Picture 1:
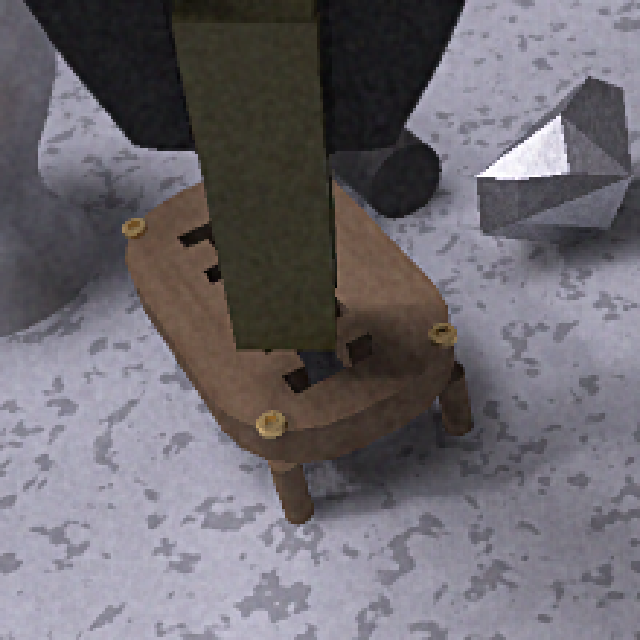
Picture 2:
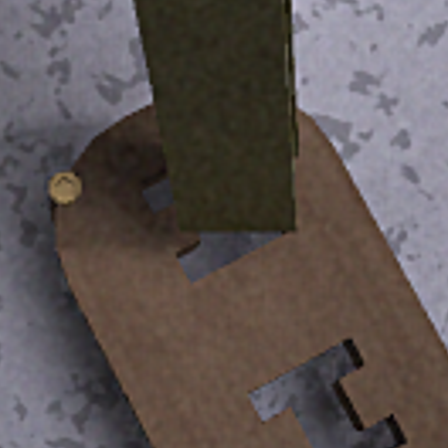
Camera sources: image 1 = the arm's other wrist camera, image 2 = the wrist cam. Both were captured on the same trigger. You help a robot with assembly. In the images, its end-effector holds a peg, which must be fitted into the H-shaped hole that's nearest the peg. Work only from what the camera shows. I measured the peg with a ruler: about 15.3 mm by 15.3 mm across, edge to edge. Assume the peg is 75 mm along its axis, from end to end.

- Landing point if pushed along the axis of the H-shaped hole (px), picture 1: (300, 352)

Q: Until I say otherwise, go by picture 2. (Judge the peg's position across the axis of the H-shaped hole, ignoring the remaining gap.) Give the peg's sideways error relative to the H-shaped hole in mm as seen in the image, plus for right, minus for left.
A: +2.7 mm
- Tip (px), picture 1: (287, 307)

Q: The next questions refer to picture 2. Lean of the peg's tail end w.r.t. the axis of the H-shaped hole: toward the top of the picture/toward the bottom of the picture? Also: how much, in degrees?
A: Up, 17.2°

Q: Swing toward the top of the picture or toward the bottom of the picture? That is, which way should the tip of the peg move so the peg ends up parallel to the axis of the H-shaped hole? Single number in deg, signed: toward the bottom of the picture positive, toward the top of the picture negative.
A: -17.2
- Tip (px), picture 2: (240, 182)

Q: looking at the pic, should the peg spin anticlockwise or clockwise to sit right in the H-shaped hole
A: anticlockwise

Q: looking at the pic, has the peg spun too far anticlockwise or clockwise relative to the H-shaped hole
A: clockwise
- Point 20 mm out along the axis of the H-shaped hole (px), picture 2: (226, 178)
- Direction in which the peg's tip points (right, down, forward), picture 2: [0.00, 0.52, 0.85]
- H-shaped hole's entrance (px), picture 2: (214, 207)
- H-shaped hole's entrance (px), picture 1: (317, 343)
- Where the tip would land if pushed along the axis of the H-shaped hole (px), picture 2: (233, 196)
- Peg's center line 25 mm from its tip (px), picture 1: (277, 220)

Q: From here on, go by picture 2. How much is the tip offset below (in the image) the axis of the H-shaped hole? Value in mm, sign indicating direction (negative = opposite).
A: -1.6

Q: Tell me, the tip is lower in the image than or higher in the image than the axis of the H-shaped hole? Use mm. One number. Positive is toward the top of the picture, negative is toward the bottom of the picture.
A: 1.6

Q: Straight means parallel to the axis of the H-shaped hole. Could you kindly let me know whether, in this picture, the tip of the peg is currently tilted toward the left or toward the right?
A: The tip is tilted toward the right.
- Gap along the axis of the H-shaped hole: 10.1 mm
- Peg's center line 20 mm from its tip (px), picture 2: (230, 103)
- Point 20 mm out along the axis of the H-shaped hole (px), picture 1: (292, 251)
